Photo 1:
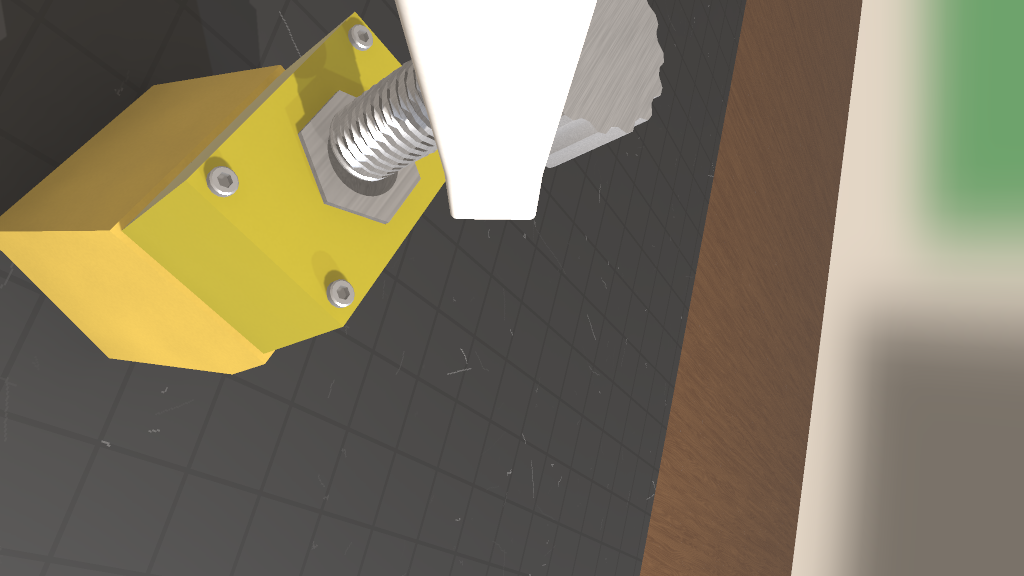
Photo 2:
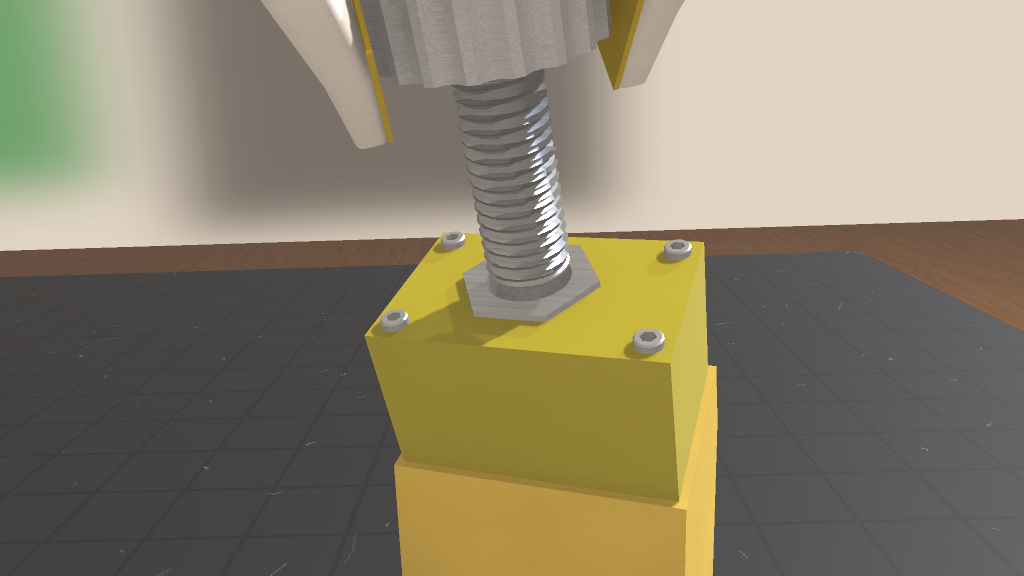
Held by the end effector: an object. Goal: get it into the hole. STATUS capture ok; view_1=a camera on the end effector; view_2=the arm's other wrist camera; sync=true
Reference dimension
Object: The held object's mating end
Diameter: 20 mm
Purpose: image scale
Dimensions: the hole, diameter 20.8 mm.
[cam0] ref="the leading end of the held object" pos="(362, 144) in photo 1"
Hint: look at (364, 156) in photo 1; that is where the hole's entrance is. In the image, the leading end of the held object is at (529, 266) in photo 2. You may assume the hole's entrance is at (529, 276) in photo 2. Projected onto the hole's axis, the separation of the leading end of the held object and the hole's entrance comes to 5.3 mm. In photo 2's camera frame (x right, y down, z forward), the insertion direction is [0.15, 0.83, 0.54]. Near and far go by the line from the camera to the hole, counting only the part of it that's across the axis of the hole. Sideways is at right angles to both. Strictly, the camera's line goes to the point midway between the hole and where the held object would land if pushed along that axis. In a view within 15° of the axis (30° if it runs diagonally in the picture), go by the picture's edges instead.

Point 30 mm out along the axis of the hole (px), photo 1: (436, 112)
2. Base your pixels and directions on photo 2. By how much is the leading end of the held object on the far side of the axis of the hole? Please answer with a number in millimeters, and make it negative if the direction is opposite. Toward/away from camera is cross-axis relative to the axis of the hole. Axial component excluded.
-3.8
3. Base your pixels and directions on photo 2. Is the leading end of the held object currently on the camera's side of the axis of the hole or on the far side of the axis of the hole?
Camera's side
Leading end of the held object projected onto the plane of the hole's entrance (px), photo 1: (351, 151)
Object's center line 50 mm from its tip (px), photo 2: (493, 56)
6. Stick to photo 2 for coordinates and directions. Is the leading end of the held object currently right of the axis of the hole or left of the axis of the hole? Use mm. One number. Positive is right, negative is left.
0.5
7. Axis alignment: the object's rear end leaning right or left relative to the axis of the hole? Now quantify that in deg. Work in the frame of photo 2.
0°
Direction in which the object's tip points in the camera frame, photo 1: [-0.67, 0.21, 0.71]
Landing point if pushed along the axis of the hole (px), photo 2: (532, 284)
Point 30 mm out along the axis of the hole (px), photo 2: (509, 163)
